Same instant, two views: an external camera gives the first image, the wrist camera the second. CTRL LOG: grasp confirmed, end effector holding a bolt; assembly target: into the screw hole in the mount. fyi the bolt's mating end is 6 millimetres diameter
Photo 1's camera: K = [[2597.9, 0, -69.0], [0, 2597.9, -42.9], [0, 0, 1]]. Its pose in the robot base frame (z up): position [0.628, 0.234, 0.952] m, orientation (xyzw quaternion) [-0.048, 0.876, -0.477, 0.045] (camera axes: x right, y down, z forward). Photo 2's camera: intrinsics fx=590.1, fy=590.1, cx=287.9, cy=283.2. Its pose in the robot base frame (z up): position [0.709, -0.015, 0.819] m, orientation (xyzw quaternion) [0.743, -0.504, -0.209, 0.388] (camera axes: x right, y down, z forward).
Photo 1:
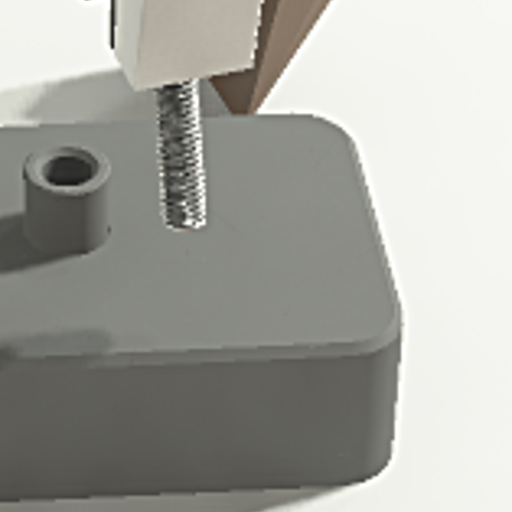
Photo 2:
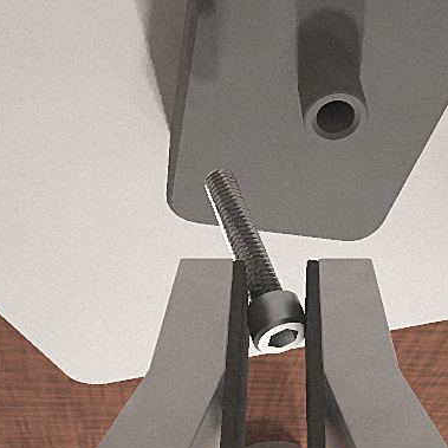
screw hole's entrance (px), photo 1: (66, 166)
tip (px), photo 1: (184, 221)
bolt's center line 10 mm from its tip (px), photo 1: (180, 152)
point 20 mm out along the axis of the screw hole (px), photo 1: (66, 49)
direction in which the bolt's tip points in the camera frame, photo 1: [0.09, 0.95, 0.31]
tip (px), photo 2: (219, 179)
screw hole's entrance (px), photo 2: (336, 120)
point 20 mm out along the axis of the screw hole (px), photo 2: (351, 194)
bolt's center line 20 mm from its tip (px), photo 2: (250, 256)
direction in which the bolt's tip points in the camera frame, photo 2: [-0.33, -0.76, 0.57]
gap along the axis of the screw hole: 4.8 mm
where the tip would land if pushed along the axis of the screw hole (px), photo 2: (219, 163)
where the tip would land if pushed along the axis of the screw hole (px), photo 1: (183, 249)
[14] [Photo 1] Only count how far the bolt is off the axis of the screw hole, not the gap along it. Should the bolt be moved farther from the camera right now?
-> Yes
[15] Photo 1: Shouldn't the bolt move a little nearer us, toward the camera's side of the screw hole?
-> No
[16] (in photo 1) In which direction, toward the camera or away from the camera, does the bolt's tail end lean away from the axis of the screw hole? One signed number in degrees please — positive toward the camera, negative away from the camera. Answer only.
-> -14
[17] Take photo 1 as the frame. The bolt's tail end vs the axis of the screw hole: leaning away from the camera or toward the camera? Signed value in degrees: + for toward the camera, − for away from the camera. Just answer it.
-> -14
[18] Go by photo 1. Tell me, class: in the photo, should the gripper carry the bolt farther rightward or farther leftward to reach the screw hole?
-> It should carry it farther leftward.
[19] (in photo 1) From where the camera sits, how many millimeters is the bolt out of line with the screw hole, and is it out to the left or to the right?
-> 16.2 mm, to the right
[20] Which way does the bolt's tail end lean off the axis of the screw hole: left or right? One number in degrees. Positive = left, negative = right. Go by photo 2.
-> -15
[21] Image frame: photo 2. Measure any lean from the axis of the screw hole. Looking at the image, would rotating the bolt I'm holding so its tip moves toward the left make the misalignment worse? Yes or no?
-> Yes
